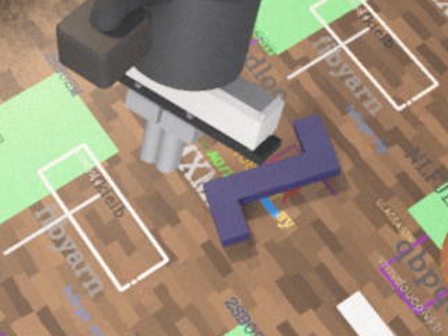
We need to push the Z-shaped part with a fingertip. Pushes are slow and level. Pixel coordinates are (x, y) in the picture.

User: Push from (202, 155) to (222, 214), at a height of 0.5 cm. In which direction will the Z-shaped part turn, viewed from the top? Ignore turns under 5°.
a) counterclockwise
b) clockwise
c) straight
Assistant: a
